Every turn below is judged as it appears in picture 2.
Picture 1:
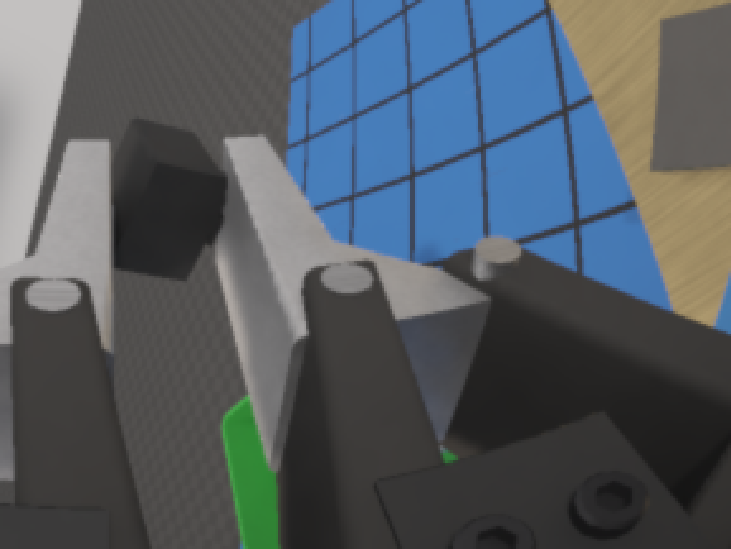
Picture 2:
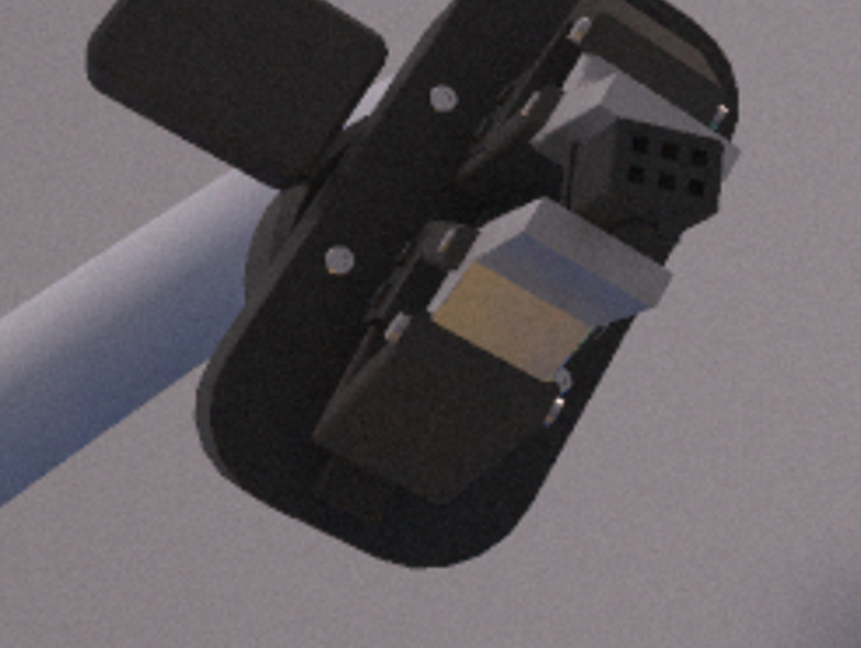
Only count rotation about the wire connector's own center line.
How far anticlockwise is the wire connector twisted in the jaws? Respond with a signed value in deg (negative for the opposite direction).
21.1
